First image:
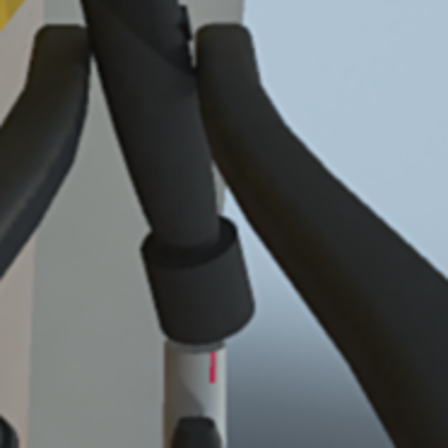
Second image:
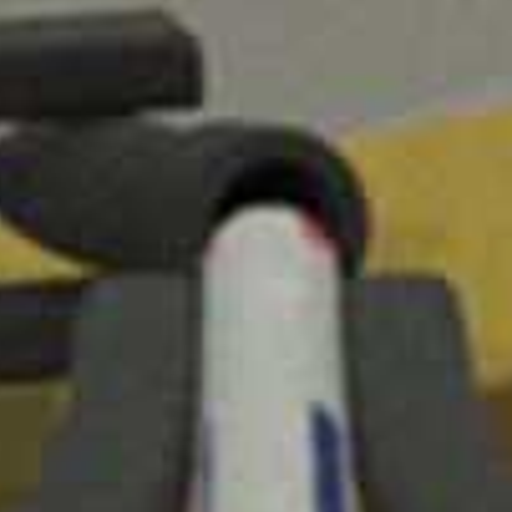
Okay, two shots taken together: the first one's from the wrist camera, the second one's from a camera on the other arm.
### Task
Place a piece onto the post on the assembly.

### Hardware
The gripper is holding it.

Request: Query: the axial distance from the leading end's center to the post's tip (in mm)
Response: 3.1 mm
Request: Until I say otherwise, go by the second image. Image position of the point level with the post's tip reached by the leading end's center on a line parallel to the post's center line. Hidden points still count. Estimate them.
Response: [277, 244]
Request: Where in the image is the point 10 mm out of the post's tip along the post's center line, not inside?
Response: [268, 216]
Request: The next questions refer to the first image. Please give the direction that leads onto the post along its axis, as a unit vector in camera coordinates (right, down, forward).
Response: [-0.01, 1.00, 0.06]
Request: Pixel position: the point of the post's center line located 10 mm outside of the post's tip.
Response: [195, 258]
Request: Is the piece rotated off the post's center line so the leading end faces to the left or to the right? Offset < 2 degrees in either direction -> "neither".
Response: right
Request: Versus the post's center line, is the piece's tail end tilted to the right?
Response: no
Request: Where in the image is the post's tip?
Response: [194, 344]
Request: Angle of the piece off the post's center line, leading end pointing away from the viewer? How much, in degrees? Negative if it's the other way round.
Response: 18
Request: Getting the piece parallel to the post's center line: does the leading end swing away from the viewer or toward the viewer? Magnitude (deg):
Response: toward, 18 degrees
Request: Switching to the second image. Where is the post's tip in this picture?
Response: [269, 271]
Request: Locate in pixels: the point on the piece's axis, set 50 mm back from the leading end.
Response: [58, 182]
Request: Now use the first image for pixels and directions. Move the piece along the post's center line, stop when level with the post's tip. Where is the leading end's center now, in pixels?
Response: [207, 342]
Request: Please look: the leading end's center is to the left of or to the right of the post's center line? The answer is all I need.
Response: right
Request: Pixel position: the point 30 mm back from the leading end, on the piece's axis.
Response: [151, 90]
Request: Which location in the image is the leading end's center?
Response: [207, 316]
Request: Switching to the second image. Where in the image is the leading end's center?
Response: [277, 227]
